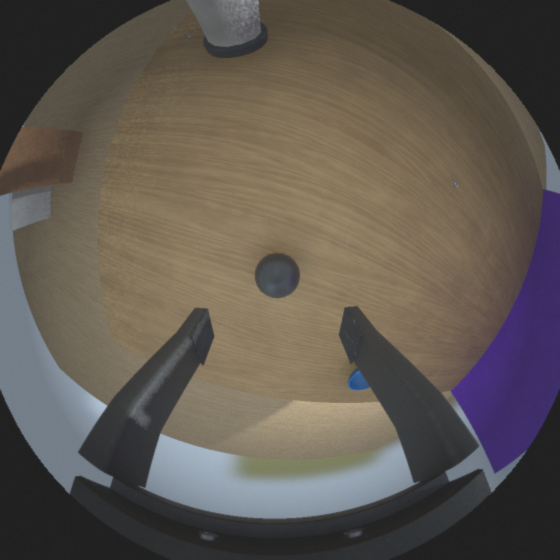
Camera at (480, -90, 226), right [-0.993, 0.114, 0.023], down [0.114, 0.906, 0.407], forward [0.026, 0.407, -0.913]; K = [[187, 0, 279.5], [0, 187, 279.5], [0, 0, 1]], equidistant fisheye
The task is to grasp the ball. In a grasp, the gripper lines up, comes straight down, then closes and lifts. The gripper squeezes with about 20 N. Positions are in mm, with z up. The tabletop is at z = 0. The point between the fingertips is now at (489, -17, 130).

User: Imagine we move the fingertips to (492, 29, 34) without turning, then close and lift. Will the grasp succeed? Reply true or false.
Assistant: false
